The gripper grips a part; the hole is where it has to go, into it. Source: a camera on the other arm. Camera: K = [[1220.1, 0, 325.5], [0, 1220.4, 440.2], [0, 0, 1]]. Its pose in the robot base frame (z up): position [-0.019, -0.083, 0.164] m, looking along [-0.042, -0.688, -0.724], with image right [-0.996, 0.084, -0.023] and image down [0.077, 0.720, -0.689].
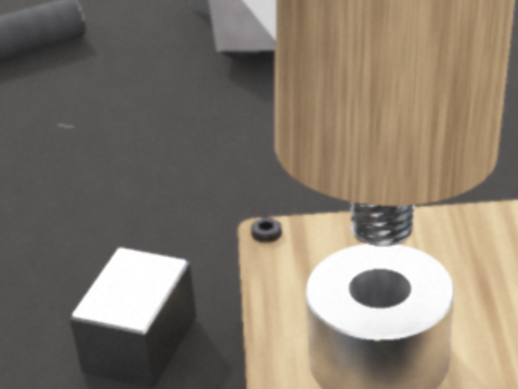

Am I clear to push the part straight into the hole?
Not yet. Swing the part's top 2° to the left and 4° nearer to the camera, pivoting on its tip. Then guide it straight in.
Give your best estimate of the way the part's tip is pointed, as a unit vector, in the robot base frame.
[0.05, 0.07, -1.00]
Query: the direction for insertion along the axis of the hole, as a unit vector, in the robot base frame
[0.00, 0.00, -1.00]
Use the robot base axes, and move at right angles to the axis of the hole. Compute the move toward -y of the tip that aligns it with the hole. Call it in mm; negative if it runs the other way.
-0.2
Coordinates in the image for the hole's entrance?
(379, 288)
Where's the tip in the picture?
(381, 231)
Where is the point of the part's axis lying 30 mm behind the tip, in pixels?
(391, 48)
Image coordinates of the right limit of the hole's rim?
(412, 288)
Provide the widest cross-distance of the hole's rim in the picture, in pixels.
64 px
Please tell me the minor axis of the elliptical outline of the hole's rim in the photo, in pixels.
41 px
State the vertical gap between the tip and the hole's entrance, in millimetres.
11.2 mm
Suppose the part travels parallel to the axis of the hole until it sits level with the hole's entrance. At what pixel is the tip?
(380, 287)
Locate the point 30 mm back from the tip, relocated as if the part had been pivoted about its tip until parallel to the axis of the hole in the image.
(383, 55)
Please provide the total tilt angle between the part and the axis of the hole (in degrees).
5°
